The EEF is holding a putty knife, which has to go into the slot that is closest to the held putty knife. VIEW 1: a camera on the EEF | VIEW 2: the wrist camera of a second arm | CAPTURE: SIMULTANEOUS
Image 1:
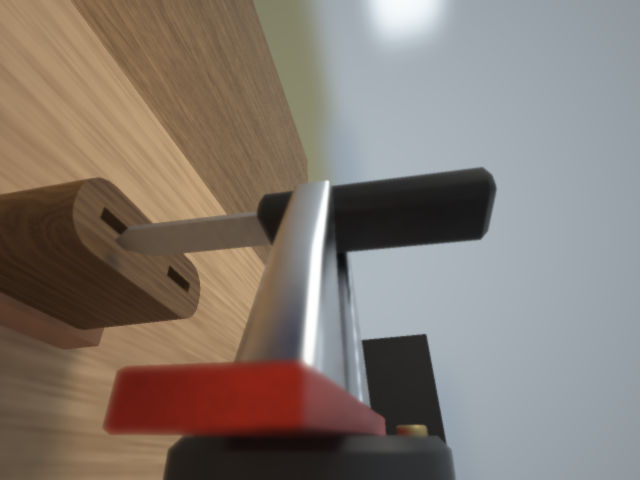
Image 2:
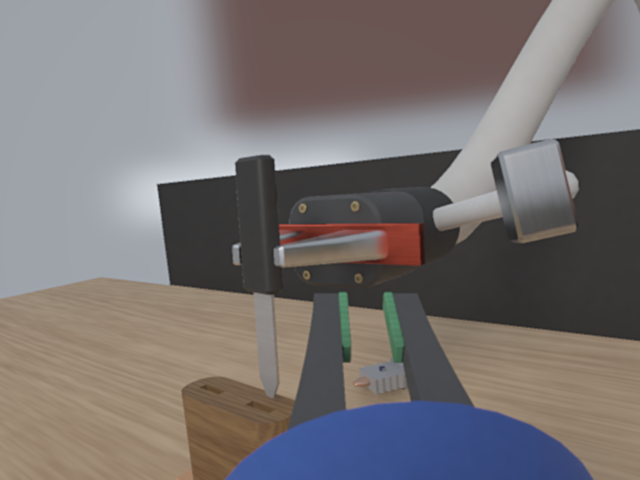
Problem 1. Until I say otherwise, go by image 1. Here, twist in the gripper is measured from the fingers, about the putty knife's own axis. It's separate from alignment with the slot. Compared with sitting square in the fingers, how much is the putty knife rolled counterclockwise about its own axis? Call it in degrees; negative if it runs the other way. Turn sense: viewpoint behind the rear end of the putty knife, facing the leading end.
-10
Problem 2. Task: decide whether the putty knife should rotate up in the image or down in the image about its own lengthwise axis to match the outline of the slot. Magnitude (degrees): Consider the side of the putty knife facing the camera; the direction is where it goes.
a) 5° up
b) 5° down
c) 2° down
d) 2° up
b
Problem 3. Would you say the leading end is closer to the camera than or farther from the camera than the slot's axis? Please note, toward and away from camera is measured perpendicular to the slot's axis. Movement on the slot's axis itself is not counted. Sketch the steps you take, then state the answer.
Image 1: leading end at [120, 244], slot at [119, 227]
Image 2: leading end at [270, 396], slot at [260, 407]
Let g be the gap along the axis, d the offset away from image 1's camera, and s the offset downward in image 1
s ≈ 5.3 mm
In image 1 it looks -0.9 mm out along the axis: 0.8 g + 0.6 d - 0.01 s = -0.9
In image 2 it looks 5.1 mm across the axis (right is positive): -0.98 d + 0.21 s = 5.1
Solving: g = 2.0 mm, d = -4.1 mm
=> Closer
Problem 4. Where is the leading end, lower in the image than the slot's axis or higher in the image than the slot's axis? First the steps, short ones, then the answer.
Leading end at [120, 244], slot at [119, 227]
Gap along the axis ≈ 2.1 mm
Pushed straight in, it lands at [114, 245]
Its miss has a component of 16.7 px down in the image
Scale that way ≈ 3.15 px/mm
Offset = 16.7 / 3.15 = 5.3 mm
=> Lower
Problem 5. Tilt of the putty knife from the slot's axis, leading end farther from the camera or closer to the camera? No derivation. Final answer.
Farther
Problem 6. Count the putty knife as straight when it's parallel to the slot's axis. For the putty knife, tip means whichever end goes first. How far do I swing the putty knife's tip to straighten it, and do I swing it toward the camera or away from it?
2°, toward the camera
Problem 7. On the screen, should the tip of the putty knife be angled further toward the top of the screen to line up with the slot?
No
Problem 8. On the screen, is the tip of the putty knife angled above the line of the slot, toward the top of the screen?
Yes
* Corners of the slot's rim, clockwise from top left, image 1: [104, 206], [136, 235], [133, 246], [99, 218]
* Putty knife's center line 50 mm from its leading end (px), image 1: [272, 227]
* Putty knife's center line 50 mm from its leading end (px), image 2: [263, 289]
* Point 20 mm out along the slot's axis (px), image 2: [255, 364]
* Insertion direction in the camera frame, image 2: [0.09, 0.99, 0.12]
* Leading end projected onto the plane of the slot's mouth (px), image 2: [271, 401]
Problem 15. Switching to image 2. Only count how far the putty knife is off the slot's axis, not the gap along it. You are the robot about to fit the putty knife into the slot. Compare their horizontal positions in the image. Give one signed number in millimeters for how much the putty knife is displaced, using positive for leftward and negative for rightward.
-5.0 mm
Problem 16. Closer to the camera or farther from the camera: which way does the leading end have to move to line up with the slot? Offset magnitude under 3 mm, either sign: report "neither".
Closer
